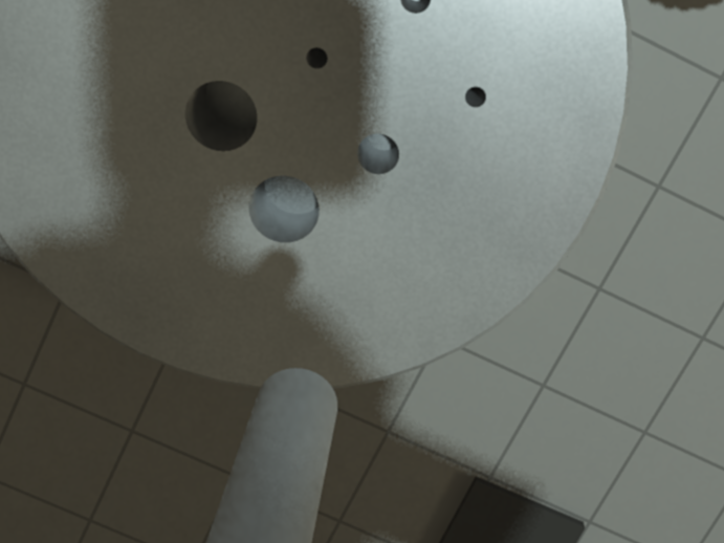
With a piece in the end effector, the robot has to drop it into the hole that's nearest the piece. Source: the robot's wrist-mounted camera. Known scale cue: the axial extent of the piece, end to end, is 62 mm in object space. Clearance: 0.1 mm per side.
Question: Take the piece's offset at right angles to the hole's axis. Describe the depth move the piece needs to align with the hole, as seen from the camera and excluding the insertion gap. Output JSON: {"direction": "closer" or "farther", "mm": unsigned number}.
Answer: {"direction": "farther", "mm": 2.5}

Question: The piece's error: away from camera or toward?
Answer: Toward the camera.

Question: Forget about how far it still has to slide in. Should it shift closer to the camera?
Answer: No

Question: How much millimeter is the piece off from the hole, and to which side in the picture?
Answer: 1.5 mm to the left

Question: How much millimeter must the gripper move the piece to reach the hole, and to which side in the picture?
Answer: 1.5 mm to the right

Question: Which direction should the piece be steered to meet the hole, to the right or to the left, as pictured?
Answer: It should be steered to the right.
